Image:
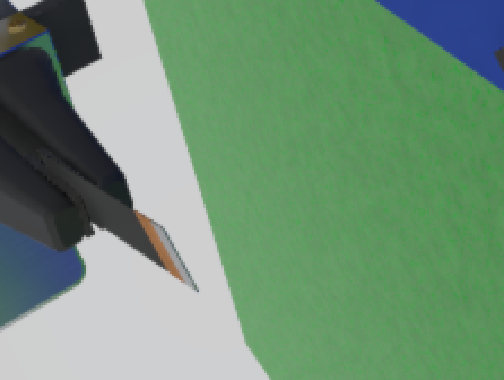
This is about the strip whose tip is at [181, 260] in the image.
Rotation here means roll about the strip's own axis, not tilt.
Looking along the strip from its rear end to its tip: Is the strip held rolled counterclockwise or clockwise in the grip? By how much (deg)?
clockwise, 8.3°
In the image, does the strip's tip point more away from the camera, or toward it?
toward
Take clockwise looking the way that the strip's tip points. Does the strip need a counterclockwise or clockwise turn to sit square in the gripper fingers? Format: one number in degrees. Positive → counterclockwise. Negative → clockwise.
+8.3
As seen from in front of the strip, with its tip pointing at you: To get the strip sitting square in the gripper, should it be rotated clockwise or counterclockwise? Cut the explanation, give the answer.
clockwise
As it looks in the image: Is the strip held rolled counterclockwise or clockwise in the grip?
counterclockwise
